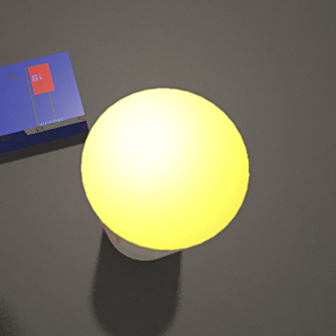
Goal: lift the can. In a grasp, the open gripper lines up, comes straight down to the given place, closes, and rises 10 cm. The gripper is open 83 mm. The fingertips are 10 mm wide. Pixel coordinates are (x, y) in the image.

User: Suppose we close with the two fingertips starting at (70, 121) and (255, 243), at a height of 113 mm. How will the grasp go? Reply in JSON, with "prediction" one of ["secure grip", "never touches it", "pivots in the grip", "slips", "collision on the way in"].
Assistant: {"prediction": "secure grip"}
